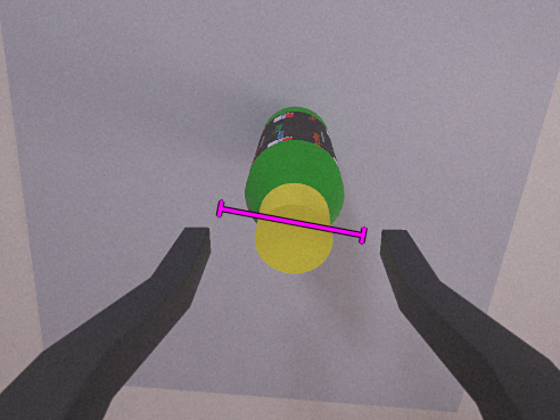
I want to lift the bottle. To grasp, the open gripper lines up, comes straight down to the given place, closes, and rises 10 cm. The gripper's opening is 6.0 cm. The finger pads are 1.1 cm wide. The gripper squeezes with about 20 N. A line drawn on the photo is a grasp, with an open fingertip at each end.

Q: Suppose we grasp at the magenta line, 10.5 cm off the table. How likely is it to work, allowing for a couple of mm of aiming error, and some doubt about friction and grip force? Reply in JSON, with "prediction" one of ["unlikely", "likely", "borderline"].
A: {"prediction": "likely"}
